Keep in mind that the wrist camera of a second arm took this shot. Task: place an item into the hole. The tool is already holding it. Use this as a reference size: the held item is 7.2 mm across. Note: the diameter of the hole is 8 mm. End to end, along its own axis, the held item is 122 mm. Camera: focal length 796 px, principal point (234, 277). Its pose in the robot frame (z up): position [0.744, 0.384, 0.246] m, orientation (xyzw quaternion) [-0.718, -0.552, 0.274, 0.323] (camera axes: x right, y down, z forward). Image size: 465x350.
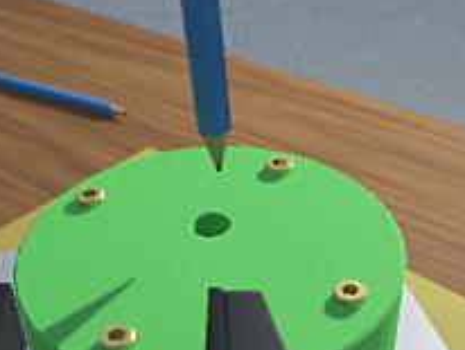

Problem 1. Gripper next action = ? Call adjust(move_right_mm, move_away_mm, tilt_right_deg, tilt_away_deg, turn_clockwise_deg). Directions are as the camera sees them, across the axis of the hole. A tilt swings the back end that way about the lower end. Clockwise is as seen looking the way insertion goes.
adjust(-2.5, -2.1, 3, 3, 0)
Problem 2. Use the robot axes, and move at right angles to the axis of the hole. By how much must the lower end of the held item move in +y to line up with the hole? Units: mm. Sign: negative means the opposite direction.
-3
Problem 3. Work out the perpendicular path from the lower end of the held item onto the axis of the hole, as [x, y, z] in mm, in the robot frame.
[1.6, -2.8, 0.0]
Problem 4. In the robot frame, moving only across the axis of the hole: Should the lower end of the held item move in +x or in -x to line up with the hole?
+x
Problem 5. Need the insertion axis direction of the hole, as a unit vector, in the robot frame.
[0.00, 0.00, -1.00]
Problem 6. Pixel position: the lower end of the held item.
(219, 171)
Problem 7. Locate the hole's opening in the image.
(210, 224)
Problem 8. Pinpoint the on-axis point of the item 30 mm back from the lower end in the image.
(203, 34)
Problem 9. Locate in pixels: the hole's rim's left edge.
(191, 225)
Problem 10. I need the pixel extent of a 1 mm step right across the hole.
4.7
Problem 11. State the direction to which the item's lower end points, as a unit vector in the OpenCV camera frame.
[0.08, 0.72, 0.68]
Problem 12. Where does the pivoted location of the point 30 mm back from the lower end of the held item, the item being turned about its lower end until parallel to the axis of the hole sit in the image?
(211, 30)
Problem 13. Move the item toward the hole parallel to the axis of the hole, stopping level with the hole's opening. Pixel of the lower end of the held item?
(221, 218)
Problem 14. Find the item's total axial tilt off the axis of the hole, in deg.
4°
